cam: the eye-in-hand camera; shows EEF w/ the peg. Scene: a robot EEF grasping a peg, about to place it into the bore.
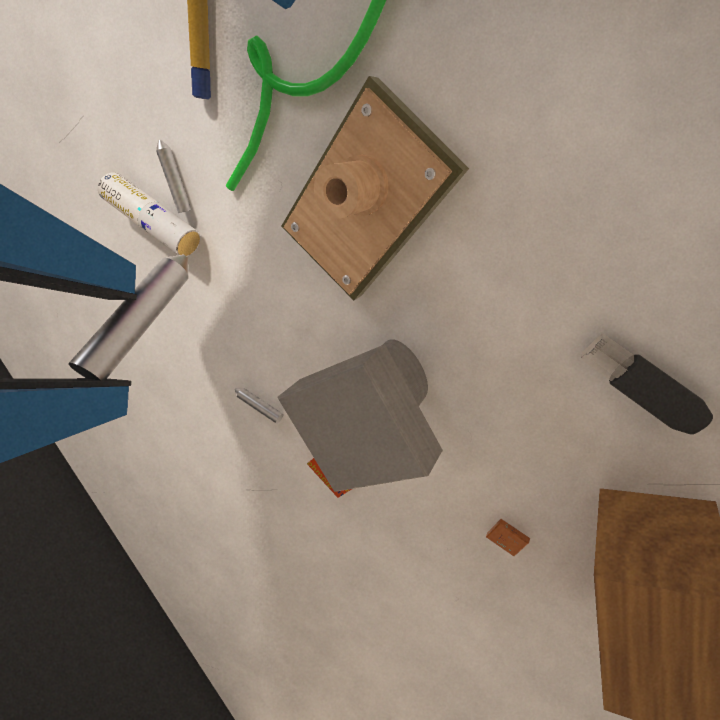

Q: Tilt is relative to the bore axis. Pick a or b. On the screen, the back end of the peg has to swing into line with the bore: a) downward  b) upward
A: b
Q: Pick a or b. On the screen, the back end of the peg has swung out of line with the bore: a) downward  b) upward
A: a
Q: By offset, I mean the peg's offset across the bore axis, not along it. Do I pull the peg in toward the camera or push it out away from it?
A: Pull it in toward the camera, 3 mm.
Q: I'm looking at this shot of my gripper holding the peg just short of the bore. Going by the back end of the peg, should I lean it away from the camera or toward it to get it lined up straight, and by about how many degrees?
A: Toward the camera, 5°
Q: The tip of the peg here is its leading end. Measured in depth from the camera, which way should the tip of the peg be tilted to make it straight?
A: Away from the camera
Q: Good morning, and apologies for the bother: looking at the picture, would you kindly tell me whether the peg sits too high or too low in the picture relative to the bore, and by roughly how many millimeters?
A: Too low, by 7 mm
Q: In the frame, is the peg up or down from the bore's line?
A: It's down from the line in the frame.
